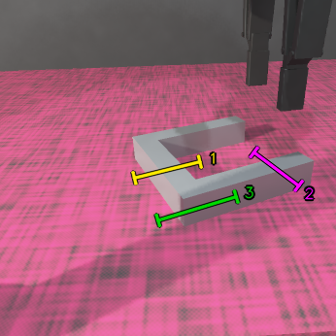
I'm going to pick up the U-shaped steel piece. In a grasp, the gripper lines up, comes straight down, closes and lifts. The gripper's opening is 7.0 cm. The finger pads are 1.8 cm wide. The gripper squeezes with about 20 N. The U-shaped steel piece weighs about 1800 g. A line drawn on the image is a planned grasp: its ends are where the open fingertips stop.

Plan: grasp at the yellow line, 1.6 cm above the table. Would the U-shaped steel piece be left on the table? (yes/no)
yes
